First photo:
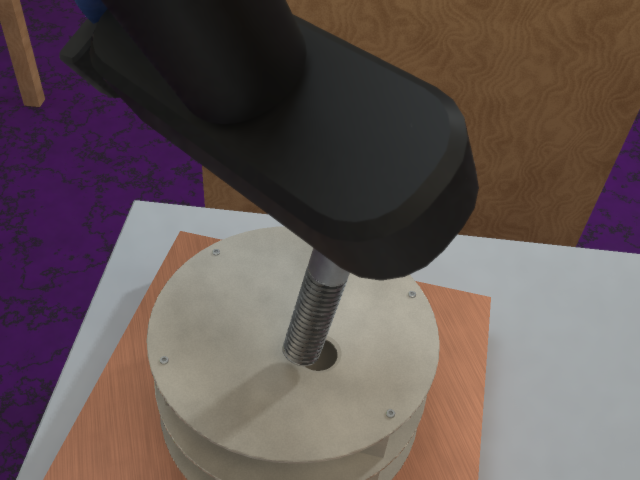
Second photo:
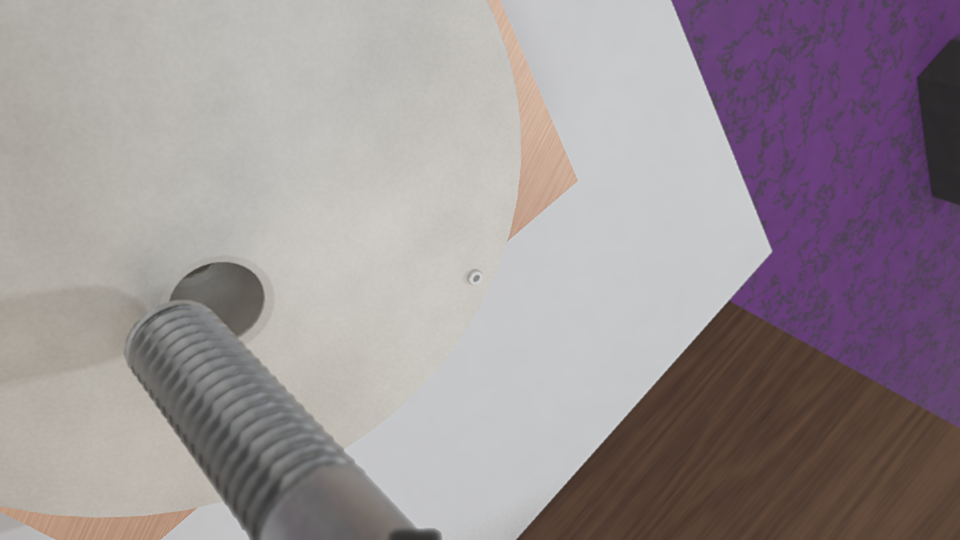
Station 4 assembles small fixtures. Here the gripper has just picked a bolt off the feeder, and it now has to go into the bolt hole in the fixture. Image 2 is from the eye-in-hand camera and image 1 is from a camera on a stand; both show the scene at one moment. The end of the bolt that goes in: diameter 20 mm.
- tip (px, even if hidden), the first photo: [300, 351]
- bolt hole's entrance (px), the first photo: [317, 352]
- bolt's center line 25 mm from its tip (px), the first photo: [311, 319]
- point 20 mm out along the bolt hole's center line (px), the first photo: [319, 329]
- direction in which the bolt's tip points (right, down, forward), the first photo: [-0.24, 0.74, 0.63]
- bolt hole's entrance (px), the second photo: [219, 306]
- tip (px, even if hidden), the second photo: [172, 339]
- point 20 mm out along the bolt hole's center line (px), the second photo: [243, 349]
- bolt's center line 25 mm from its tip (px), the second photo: [225, 404]
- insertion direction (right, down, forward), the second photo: [-0.53, -0.41, 0.74]
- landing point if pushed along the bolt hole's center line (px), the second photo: [162, 315]
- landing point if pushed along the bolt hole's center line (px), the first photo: [299, 364]
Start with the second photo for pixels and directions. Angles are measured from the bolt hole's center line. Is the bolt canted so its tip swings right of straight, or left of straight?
Left
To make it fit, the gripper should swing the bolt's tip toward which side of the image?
Right
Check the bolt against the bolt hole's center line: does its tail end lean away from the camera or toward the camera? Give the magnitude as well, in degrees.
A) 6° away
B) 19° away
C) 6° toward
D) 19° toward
A
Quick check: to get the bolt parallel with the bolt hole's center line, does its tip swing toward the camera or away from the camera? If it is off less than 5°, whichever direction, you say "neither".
away
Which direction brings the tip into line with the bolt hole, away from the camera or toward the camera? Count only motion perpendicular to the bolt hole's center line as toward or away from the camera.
away
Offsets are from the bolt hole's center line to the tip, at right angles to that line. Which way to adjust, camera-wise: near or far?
Far.
